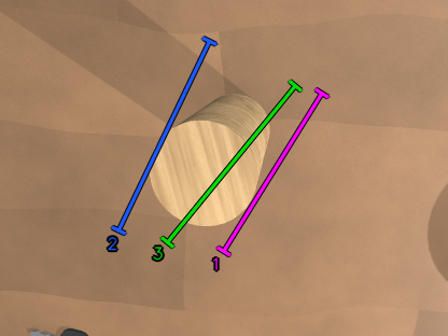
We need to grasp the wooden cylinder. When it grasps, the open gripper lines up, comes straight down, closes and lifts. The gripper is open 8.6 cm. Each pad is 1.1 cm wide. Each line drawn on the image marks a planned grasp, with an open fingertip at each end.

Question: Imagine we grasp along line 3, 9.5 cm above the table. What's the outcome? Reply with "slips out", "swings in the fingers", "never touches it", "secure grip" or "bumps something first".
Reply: secure grip
